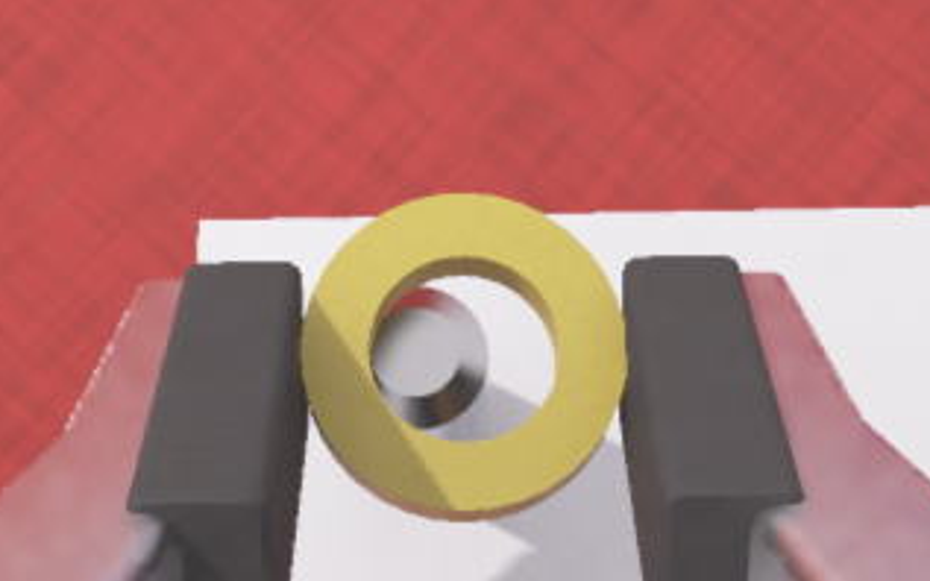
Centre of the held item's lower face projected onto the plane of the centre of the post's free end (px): (462, 373)
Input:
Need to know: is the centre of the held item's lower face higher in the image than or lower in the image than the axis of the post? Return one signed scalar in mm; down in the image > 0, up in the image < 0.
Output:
1.5
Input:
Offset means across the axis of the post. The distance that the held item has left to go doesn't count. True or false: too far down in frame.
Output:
True
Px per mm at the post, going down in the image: 14.2
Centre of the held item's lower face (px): (462, 365)
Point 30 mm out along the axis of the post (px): (401, 239)
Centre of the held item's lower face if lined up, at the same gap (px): (414, 343)
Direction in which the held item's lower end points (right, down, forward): [-0.04, 0.33, 0.94]
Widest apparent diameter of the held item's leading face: 316 px
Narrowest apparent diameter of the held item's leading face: 305 px
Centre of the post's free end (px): (415, 351)
